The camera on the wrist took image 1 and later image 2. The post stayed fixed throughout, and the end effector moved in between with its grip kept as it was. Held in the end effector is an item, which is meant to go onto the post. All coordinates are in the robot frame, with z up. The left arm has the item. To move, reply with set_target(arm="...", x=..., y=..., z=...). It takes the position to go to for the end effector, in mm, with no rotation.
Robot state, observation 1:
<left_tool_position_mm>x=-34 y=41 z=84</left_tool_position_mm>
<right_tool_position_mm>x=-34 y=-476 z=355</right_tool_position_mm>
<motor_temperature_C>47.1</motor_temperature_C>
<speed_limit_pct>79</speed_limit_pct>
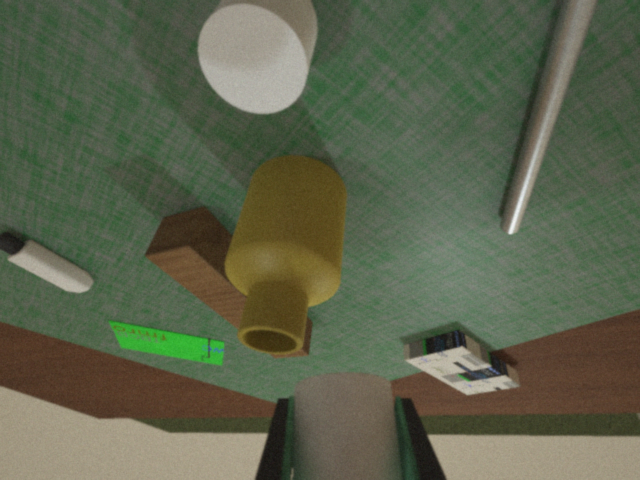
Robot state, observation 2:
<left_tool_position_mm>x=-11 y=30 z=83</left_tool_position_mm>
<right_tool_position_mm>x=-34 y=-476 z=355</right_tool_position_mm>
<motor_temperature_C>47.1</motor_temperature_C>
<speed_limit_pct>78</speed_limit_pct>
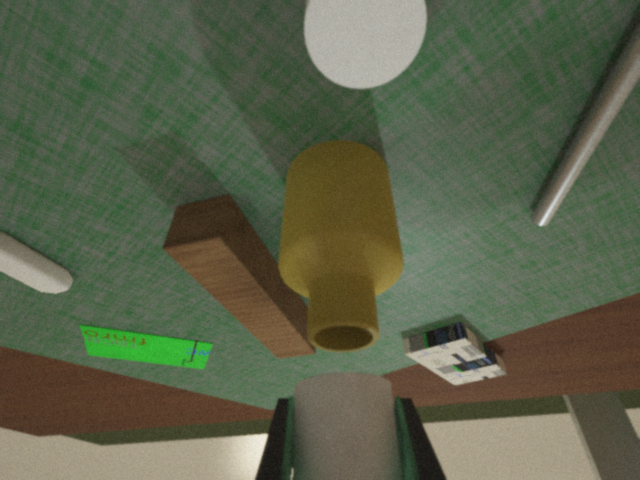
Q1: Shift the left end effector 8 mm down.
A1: set_target(arm="left", x=-11, y=30, z=75)
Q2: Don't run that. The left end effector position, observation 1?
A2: x=-34 y=41 z=84
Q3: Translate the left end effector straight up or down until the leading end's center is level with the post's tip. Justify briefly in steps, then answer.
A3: Now at x=-11 y=30 z=83
Move by x=0 y=0 z=-11
x: -11 + 0 = -11
y: 30 + 0 = 30
z: 83 - 11 = 72
Answer: set_target(arm="left", x=-11, y=30, z=72)
